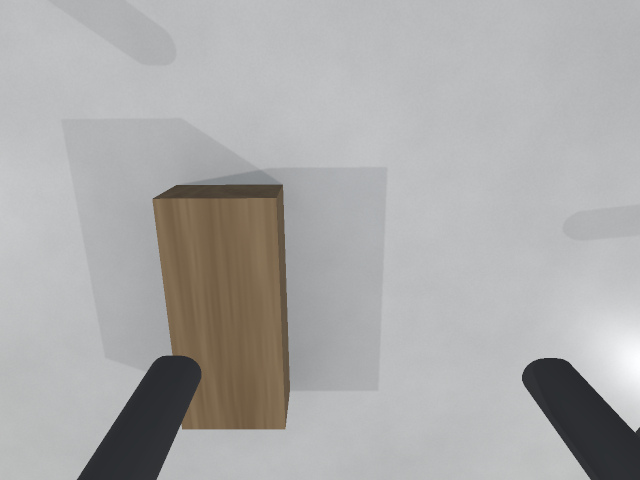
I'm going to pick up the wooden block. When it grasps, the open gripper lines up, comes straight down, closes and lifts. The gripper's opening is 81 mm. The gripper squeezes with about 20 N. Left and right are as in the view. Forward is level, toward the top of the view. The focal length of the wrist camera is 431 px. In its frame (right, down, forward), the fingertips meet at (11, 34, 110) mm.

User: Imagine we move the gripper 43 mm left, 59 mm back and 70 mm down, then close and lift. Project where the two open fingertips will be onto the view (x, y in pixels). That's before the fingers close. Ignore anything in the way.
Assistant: (160, 390) and (339, 391)

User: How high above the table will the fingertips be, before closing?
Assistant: 8 mm

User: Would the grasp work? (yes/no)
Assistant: yes
